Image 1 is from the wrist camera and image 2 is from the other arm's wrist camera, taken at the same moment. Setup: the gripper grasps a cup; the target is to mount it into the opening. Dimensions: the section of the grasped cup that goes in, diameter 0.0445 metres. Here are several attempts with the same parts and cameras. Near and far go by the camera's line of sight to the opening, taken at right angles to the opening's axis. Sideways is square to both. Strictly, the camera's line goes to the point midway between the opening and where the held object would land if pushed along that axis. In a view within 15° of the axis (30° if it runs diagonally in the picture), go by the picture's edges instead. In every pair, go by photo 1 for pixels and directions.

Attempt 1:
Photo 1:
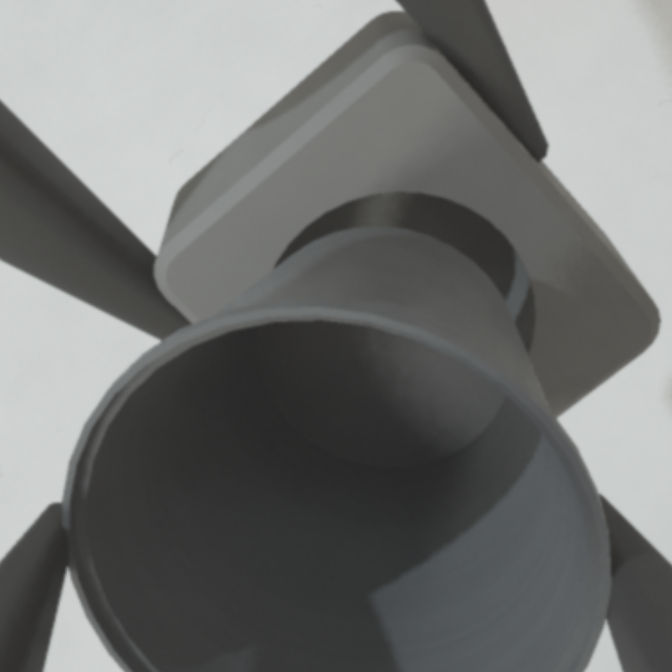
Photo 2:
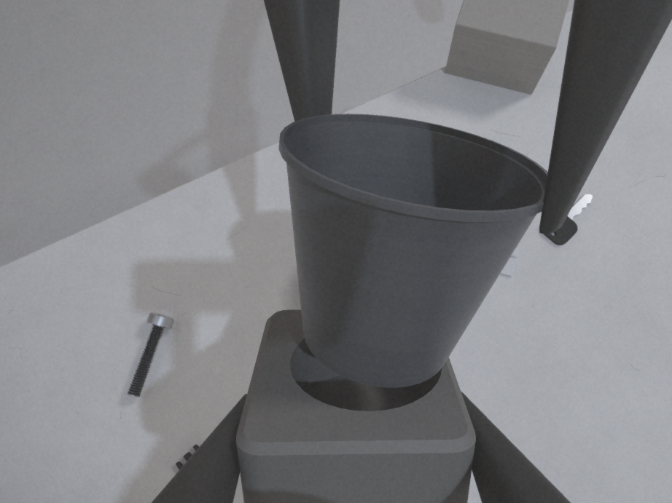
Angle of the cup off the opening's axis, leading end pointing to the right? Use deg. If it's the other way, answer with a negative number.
11
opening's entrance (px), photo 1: (398,322)
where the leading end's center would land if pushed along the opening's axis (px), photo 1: (378,325)
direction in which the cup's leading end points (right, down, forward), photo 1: [0.18, -0.33, 0.93]

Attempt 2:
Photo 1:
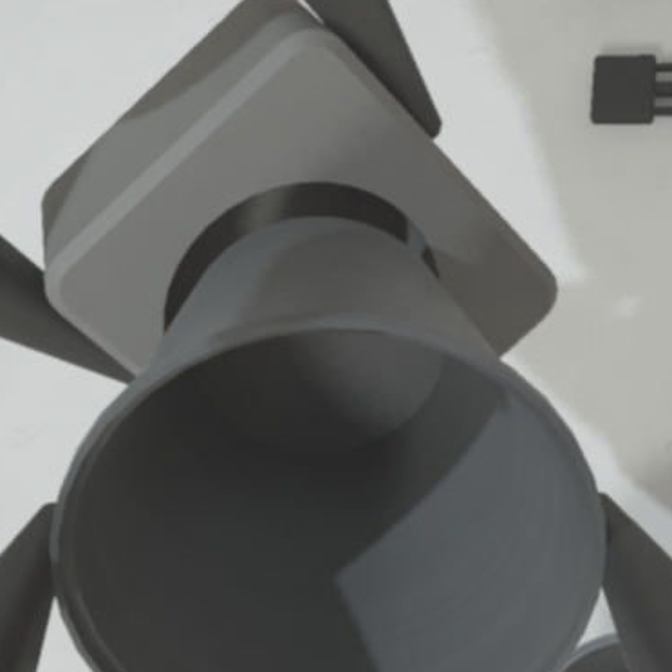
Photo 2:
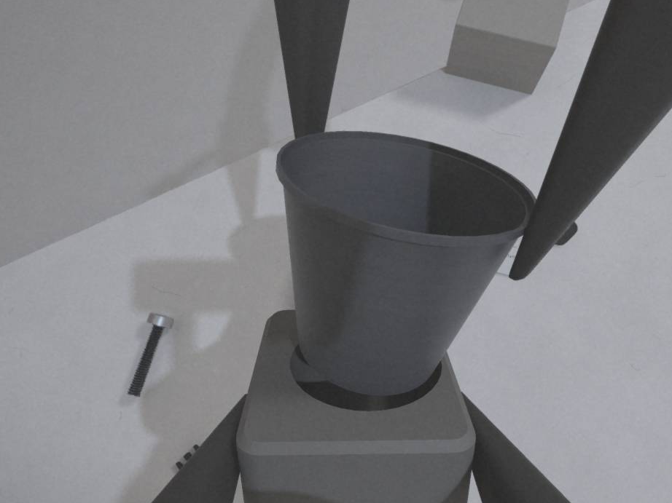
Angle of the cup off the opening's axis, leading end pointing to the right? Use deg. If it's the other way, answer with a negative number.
11
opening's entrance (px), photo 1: (305,315)
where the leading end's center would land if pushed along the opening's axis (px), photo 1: (311,327)
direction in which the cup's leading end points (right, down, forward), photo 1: [-0.02, -0.37, 0.93]
